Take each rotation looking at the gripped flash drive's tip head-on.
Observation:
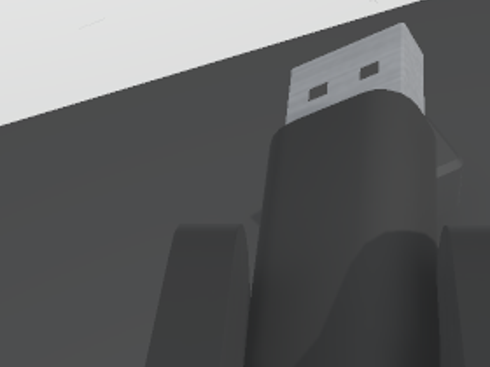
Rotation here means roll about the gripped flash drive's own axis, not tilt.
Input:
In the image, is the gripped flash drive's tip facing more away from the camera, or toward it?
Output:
Away

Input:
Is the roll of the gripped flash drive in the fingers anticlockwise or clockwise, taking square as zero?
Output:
Clockwise

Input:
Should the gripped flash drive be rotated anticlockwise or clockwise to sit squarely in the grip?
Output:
Anticlockwise
